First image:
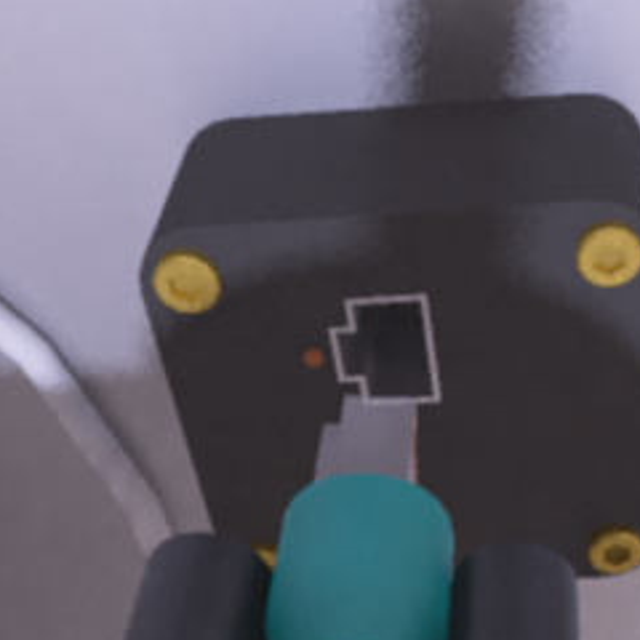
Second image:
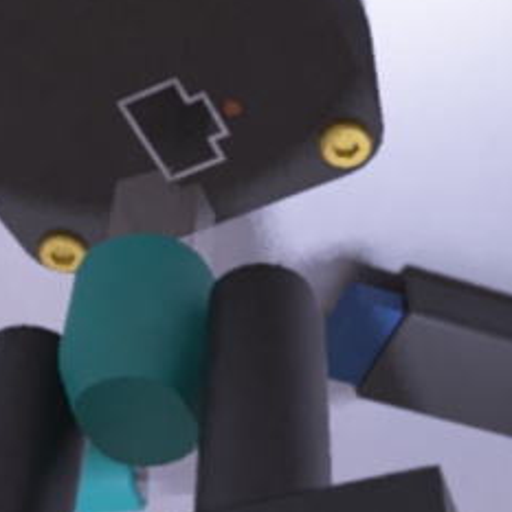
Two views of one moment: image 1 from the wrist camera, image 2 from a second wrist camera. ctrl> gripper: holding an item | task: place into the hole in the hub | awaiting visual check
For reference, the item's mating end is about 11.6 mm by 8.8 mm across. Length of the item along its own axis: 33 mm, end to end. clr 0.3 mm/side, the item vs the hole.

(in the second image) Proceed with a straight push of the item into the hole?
Not yet. Roll the item 6 deg counterclockwise, as seen from its tail end. Then push it straight in.
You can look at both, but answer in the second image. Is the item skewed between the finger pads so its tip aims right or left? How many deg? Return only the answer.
0 deg
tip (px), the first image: (382, 444)
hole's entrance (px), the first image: (394, 351)
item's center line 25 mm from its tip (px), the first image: (360, 628)
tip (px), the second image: (163, 210)
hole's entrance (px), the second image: (172, 131)
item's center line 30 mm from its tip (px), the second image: (140, 398)
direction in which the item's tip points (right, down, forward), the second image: [0.01, -0.69, 0.73]
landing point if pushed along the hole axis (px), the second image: (173, 133)
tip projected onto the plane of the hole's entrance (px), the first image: (393, 349)
